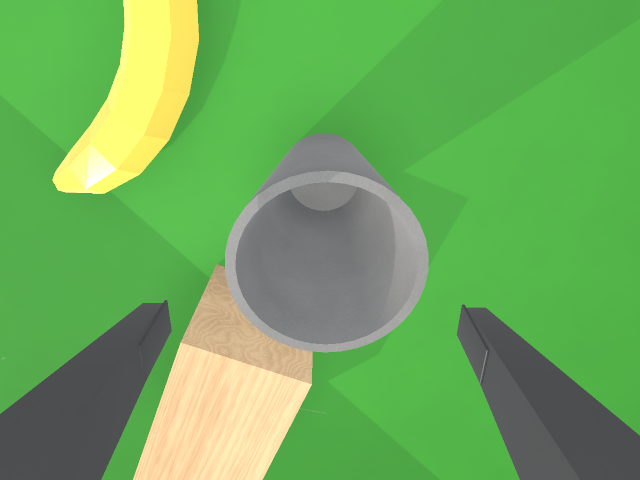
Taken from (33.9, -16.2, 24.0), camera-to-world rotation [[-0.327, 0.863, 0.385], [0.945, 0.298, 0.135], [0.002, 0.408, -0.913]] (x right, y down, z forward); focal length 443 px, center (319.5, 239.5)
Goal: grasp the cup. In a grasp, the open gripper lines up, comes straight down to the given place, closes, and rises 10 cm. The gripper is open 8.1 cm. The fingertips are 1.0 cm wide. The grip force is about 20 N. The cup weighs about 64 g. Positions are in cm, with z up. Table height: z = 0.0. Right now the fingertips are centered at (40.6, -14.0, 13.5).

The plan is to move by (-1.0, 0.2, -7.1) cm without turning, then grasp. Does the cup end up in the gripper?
Yes

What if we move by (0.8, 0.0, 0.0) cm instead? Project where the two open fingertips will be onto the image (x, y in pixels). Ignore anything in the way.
(164, 336) and (447, 340)
